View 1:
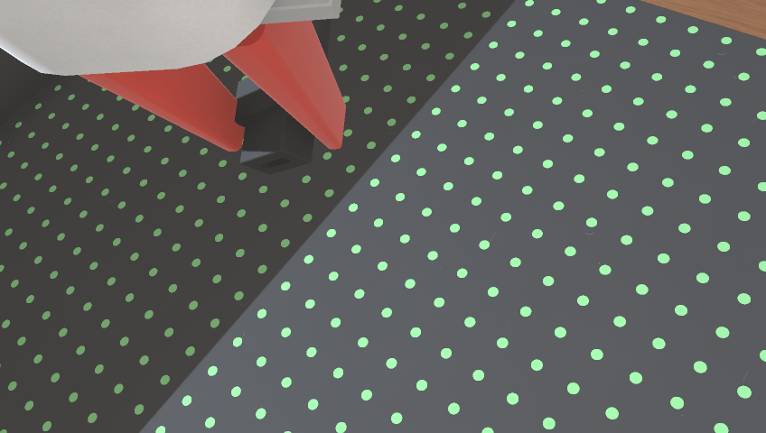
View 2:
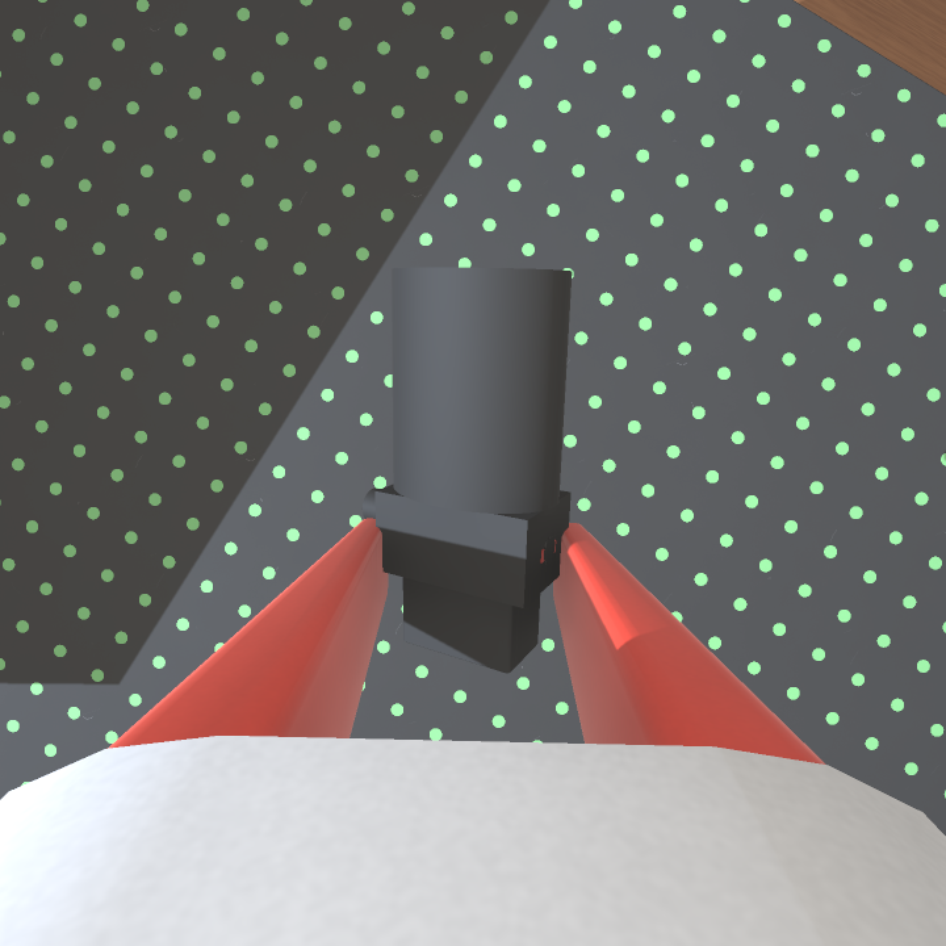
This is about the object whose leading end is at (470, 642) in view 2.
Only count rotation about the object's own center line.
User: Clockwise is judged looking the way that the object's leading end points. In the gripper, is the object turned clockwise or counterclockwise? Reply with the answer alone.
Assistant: Clockwise
